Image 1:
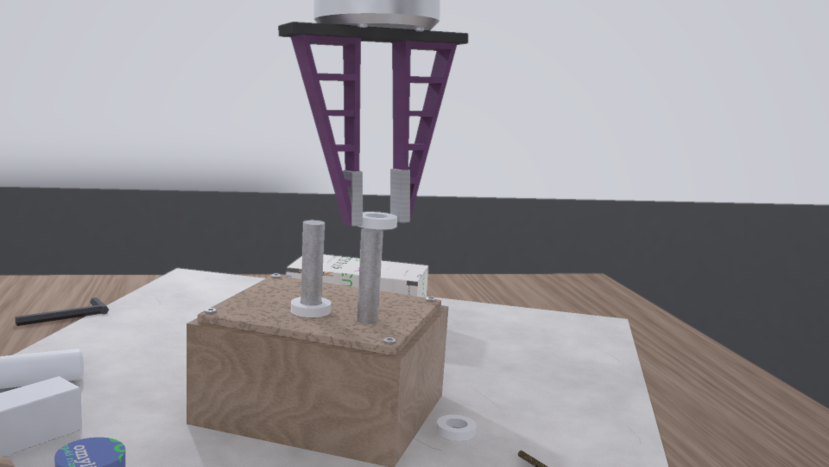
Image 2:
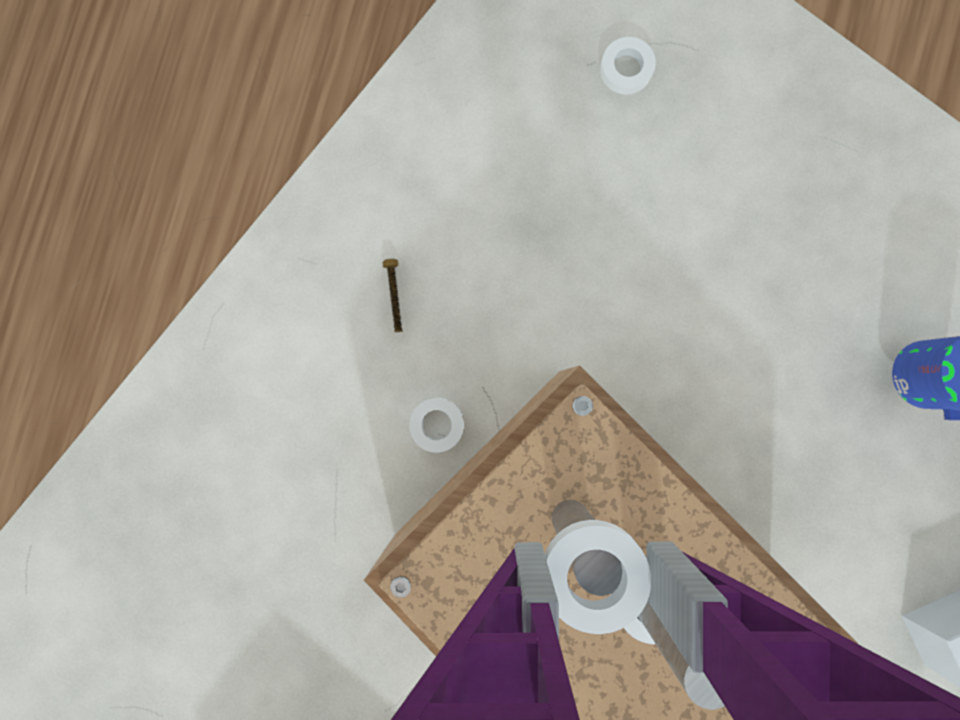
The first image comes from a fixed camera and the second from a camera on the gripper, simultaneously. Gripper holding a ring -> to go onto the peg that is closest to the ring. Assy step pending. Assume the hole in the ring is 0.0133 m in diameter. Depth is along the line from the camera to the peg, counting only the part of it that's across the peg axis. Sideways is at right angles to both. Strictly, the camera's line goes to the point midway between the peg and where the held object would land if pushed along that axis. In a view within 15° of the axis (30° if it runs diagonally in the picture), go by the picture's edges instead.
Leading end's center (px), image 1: (376, 225)
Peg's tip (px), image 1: (372, 229)
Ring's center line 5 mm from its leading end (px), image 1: (376, 216)
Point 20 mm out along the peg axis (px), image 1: (374, 195)
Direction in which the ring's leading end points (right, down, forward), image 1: [-0.07, 0.98, 0.19]
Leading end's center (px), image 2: (593, 571)
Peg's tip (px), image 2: (600, 569)
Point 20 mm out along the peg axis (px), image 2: (618, 599)
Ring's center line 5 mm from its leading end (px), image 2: (596, 578)
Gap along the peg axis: 2.5 mm
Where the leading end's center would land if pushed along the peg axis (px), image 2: (591, 568)
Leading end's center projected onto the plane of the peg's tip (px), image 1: (375, 229)
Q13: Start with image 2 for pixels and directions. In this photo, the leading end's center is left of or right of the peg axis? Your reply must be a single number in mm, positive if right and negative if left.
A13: -1.8
